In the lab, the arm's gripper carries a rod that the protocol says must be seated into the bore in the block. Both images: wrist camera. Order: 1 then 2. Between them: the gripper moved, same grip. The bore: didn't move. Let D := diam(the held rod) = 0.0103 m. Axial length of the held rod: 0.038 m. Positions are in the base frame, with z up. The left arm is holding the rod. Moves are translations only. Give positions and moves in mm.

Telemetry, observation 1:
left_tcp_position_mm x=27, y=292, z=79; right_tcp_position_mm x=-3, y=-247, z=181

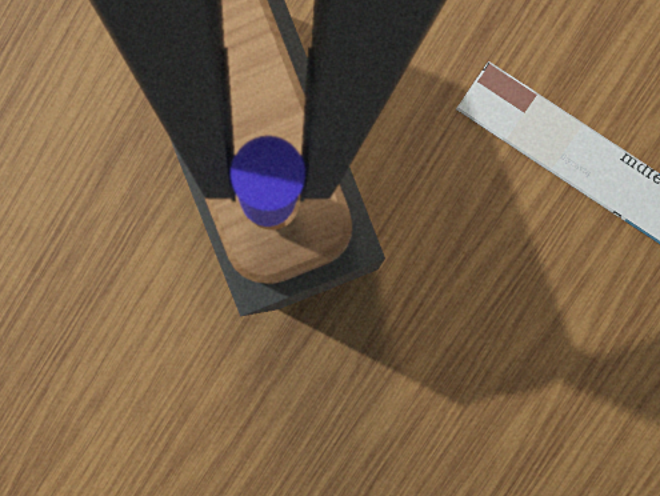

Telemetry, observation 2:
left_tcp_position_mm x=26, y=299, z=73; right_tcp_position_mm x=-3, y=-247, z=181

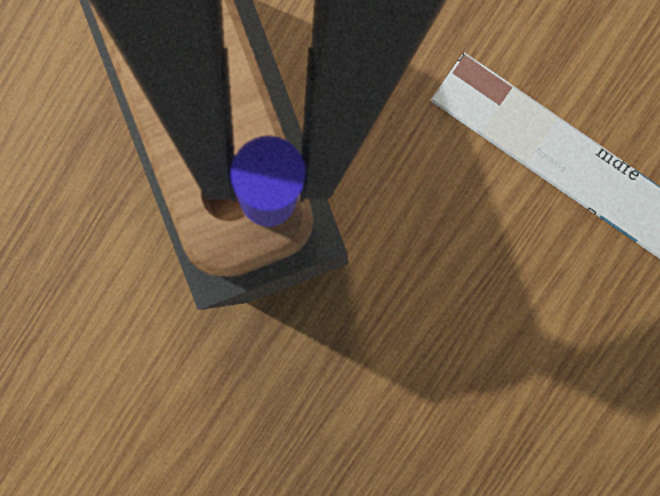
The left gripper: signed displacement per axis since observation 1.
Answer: x=-1, y=7, z=-6
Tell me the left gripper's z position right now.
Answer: 73
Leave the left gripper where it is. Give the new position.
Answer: x=26, y=299, z=73
